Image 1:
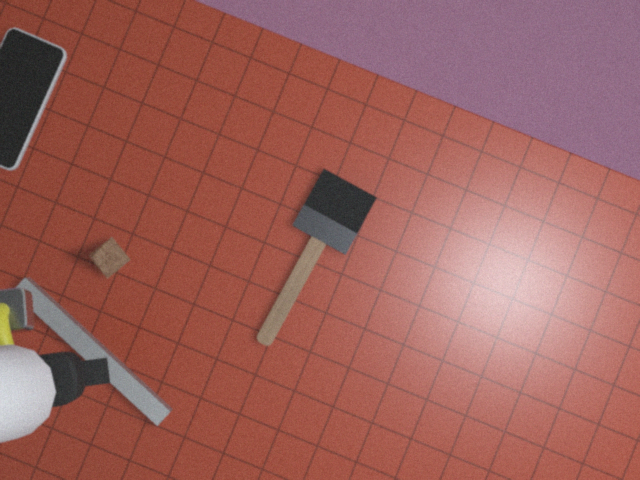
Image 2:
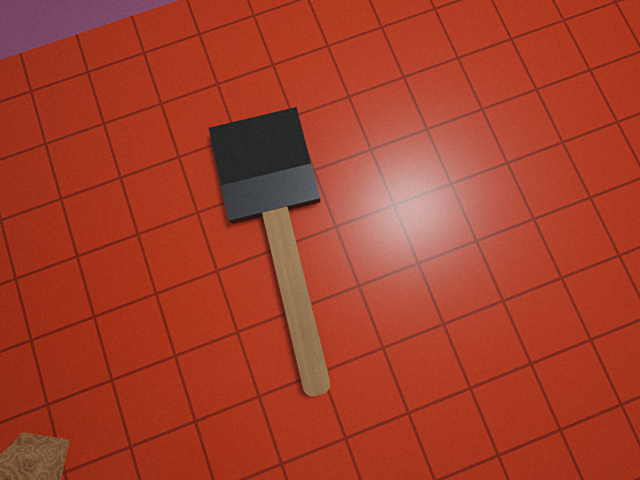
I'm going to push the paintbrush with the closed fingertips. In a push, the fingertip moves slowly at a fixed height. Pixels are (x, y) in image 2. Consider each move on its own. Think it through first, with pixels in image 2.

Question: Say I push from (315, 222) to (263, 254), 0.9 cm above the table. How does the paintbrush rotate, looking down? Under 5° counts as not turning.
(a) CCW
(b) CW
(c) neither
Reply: Center of mass: (275, 211)
Looking along the push, its line passes 2.2 cm left of the center of mass.
Pushing on the left turns it clockwise.
Answer: b

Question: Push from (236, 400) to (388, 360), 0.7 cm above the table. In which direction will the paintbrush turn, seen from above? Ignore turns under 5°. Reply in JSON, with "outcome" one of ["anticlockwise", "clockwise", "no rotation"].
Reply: Center of mass: (275, 211)
Looking along the push, its line passes 11.9 cm right of the center of mass.
Pushing on the right turns it counterclockwise.
Answer: {"outcome": "anticlockwise"}

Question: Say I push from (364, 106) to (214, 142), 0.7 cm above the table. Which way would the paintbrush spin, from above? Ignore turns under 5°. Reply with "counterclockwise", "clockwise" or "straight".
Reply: Center of mass: (275, 211)
Looking along the push, its line passes 6.1 cm right of the center of mass.
Pushing on the right turns it counterclockwise.
Answer: counterclockwise
